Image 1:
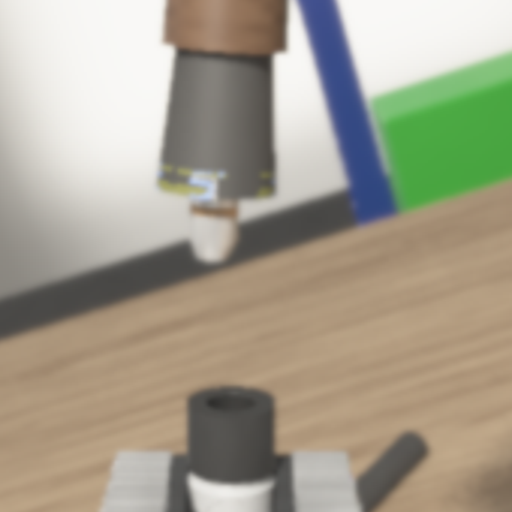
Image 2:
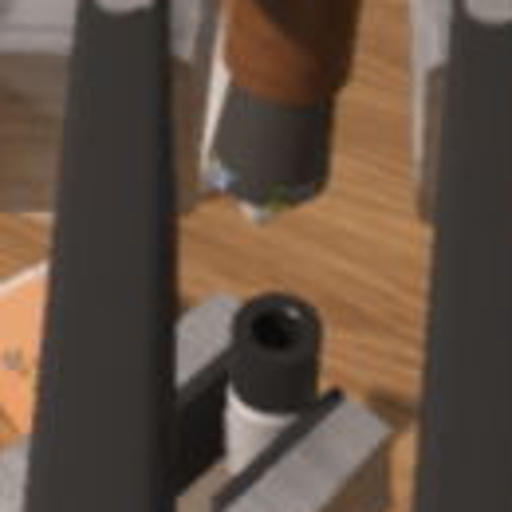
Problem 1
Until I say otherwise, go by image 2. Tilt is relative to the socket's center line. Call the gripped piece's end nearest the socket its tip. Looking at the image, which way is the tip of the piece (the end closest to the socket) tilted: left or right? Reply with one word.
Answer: left

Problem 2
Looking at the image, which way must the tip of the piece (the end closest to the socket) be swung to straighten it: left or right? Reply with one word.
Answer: right

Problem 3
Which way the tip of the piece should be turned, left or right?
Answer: It should be turned to the right.

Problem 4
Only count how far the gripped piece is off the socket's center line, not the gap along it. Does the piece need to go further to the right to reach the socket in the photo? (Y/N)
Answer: Y

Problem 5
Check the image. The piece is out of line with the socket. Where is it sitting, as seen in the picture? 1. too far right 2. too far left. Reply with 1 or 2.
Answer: 2
